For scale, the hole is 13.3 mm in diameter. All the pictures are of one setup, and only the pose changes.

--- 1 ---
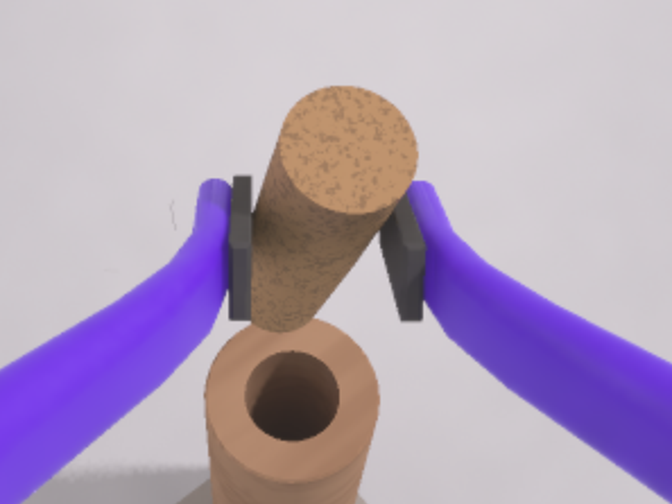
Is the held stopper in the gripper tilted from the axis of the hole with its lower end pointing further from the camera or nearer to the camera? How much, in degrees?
further, 3°

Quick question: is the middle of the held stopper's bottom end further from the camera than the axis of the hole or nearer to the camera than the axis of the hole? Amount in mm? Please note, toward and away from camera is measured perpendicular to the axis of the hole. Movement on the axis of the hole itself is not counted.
further, 4.9 mm
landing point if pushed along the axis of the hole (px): [274, 360]
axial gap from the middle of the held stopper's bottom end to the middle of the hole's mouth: 25.0 mm

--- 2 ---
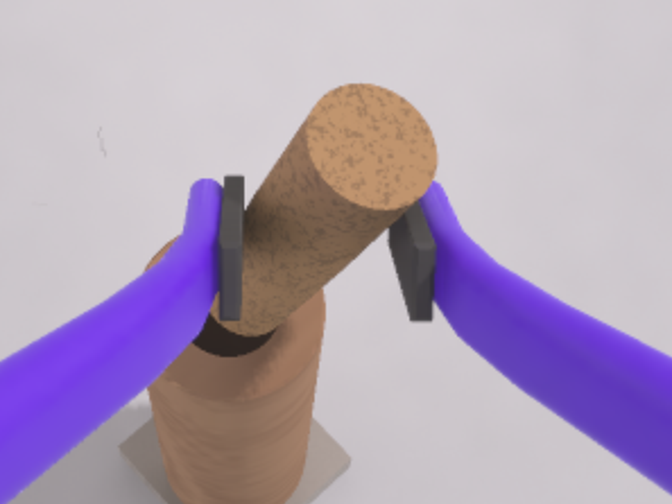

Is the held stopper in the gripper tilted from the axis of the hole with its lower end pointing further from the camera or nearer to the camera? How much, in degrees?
further, 1°

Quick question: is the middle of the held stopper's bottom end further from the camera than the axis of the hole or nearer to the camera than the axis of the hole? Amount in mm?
further, 0.1 mm
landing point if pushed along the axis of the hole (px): [246, 306]
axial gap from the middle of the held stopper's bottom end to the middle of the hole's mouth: 4.6 mm
